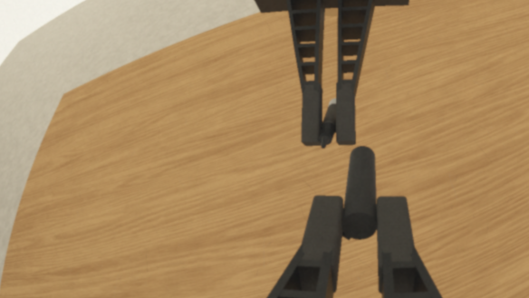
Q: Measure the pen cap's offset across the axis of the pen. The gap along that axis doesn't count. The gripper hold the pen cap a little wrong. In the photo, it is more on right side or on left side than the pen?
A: Right side

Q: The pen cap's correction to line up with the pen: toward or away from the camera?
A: Away
